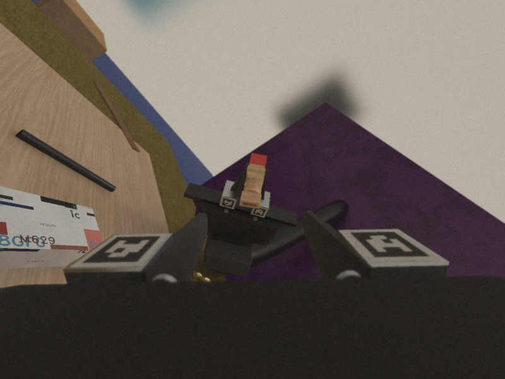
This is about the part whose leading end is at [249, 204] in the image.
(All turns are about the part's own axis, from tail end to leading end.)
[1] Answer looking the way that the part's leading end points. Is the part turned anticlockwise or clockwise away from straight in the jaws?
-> Clockwise
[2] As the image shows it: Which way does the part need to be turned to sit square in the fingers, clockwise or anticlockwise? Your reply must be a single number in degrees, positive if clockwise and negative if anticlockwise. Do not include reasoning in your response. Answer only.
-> 10
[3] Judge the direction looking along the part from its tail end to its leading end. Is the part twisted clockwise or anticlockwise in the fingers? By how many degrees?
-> 10 degrees clockwise
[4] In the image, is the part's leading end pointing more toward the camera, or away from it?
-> Toward
